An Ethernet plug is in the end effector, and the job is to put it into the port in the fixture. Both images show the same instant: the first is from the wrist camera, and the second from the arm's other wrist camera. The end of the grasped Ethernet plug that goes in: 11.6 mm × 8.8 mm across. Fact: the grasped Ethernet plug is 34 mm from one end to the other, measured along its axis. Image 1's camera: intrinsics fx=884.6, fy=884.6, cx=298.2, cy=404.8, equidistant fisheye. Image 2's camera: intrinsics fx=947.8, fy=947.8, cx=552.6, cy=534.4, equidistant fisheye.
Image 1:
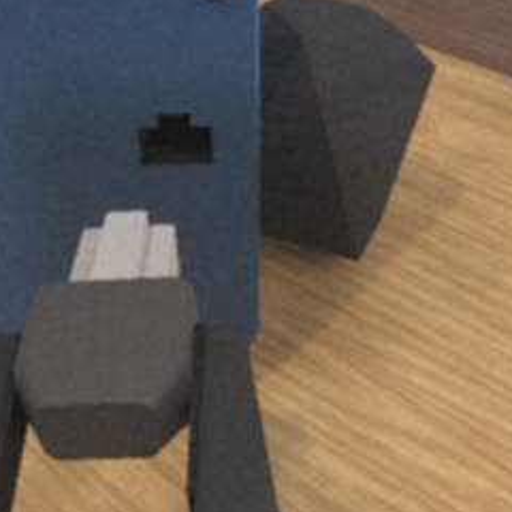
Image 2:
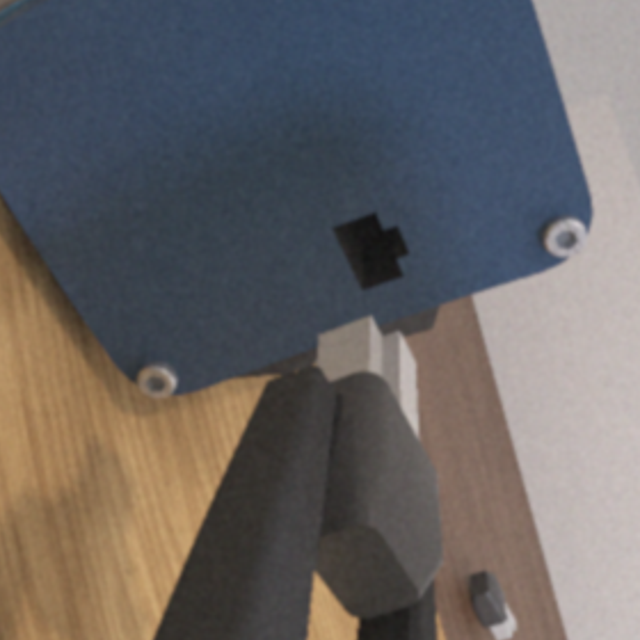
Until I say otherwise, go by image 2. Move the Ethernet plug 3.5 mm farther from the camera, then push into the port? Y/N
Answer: Yes. It's already straight, so go ahead.
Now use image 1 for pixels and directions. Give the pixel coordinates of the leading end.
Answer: [131, 247]
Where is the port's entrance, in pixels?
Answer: [175, 145]
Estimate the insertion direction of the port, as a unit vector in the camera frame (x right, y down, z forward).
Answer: [-0.04, -0.68, 0.73]
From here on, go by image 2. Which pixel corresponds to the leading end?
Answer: [365, 360]
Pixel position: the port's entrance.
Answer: [368, 252]
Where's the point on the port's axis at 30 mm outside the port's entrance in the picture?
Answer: [364, 370]
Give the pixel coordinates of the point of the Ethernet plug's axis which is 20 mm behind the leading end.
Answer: [362, 473]
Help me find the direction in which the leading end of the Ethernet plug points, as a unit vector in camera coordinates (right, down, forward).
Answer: [-0.14, -0.72, 0.68]
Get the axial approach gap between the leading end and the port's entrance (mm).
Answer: 32.9
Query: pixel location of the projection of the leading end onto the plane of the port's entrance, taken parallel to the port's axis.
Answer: [369, 231]
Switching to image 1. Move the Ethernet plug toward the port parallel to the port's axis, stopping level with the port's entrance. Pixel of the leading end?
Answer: [154, 138]
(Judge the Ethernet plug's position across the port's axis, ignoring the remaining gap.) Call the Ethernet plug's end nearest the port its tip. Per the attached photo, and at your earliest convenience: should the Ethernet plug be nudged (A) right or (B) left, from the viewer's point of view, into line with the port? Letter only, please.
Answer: A
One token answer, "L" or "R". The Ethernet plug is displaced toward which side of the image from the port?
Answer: L
